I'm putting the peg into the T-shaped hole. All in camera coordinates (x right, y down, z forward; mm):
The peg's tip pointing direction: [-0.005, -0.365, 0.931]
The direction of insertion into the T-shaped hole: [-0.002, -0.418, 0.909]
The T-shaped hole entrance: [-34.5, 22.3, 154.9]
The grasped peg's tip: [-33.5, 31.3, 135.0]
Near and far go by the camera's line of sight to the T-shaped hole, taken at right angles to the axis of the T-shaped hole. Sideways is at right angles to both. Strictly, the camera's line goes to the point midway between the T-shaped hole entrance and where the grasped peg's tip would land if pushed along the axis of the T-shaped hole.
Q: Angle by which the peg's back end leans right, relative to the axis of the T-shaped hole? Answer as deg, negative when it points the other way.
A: -1

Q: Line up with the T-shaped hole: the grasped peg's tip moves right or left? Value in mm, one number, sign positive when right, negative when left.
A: -1

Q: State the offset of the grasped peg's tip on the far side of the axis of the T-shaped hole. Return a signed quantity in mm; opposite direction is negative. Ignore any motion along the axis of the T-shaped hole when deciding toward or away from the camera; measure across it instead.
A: 0

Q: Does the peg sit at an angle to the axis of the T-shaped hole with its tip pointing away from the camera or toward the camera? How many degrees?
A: 3° away
